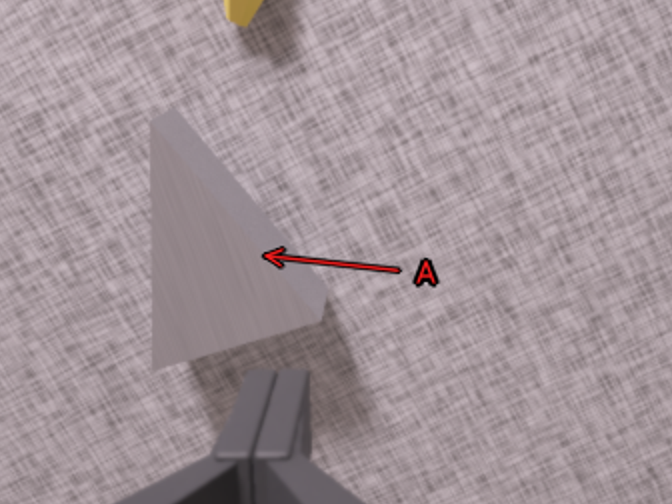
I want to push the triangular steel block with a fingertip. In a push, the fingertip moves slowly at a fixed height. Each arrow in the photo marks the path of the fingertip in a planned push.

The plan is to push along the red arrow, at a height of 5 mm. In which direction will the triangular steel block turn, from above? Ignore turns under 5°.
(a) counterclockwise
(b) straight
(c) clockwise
c
